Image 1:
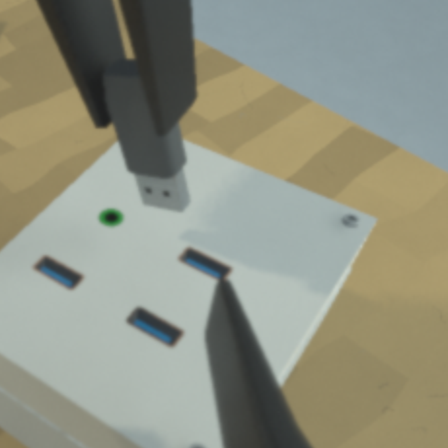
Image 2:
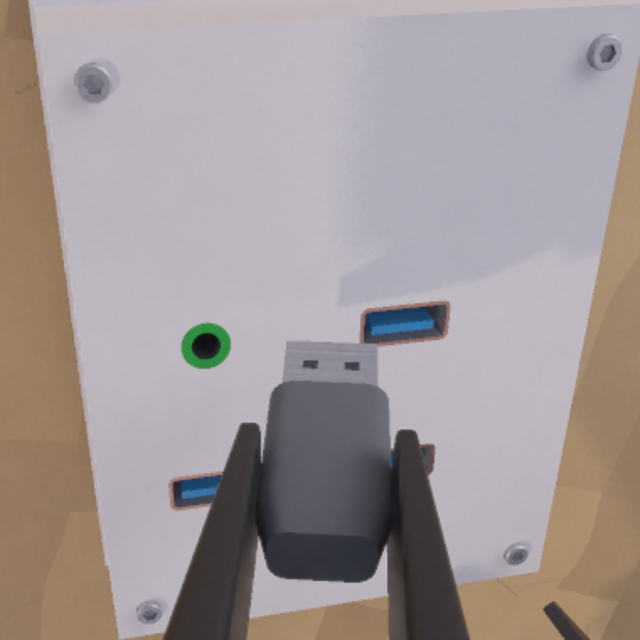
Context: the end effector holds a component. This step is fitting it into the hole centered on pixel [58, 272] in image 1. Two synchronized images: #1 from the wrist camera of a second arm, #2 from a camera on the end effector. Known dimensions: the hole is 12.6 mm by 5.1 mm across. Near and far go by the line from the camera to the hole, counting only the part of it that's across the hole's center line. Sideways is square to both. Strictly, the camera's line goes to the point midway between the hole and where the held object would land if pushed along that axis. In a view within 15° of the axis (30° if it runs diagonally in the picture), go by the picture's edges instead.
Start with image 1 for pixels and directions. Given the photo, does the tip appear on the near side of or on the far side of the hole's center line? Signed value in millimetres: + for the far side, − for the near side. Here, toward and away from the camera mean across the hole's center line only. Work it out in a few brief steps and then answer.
Image 1: tip at (166, 203), hole at (58, 272)
Image 2: tip at (331, 355), hole at (213, 489)
Let g be the gap along the axis, d the offset away from image 1's camera, and s the offset to the right in image 1
s ≈ 27.0 mm
In image 1 it looks 16.1 mm out along the axis: 0.64 g + 0.76 d - 0.1 s = 16.1
In image 2 it looks -12.2 mm out along the axis: 0.58 g - 0.76 d - 0.27 s = -12.2
Solving: g = 11.4 mm, d = 15.1 mm
=> 15.1
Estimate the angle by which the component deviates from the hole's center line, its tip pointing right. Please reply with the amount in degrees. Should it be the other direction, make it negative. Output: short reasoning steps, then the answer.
Tip at (166, 203)
30 mm back along its center line: (139, 101)
If it were straight, that would be at (182, 101)
The difference has a component of 42.3 px left
At about 4.61 px/mm, that's 42.3 / 4.61 = 9.2 mm
Its tail end leans asin(9.2 / 30) = 18° that way, so its tip points right
=> 18
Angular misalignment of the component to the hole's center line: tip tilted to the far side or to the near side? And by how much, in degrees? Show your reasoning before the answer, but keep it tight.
If it were straight, the component would be seen about 47° from end-on
It's seen about 51° from end-on
Its tail end leans 51 - 47 = 4° to the far side, so its tip points to the near side
=> Near side, 4 degrees
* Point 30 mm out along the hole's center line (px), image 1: (53, 185)
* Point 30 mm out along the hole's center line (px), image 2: (254, 616)
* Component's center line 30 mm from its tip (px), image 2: (324, 505)
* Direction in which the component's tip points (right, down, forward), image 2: [0.08, -0.65, 0.76]
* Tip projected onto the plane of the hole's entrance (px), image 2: (309, 319)
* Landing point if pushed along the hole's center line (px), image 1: (161, 234)
